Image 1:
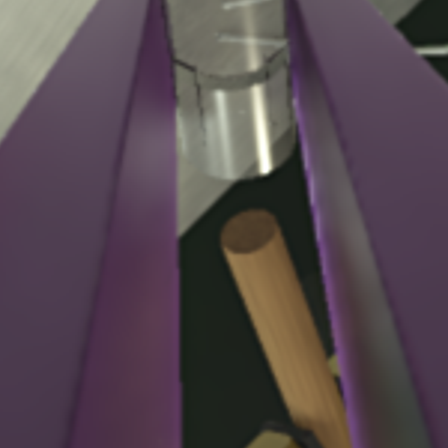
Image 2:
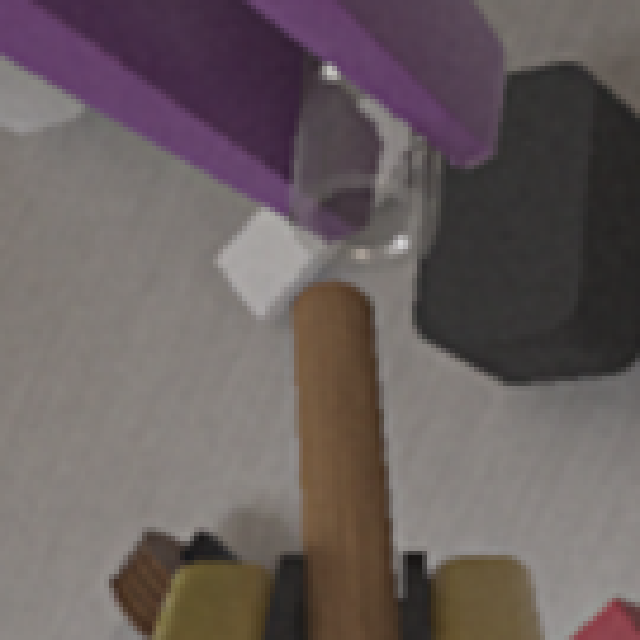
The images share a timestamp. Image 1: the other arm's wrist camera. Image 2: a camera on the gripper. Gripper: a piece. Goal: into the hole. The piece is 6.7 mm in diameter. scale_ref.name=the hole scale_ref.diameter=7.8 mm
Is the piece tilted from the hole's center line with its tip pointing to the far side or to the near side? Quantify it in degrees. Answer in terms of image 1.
Far side, 3.5°
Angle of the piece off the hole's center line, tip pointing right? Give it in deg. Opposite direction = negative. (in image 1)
-11.4
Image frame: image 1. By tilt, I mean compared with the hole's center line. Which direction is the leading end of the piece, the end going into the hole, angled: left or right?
left
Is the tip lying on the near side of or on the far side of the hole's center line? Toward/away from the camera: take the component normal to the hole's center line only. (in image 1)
Near side
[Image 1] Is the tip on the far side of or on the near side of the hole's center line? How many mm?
Near side, 2.6 mm
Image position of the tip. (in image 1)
(248, 231)
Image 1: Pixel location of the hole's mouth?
(239, 138)
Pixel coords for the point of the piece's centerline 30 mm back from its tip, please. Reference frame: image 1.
(315, 404)
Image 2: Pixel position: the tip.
(333, 312)
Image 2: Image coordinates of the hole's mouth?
(363, 224)
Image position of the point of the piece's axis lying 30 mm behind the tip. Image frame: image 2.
(351, 583)
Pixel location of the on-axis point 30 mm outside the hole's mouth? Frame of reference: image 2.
(343, 513)
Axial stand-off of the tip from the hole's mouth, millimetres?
11.4 mm
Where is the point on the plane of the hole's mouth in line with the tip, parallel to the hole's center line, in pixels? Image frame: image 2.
(341, 208)
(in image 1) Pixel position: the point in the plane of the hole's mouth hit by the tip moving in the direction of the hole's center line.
(239, 155)
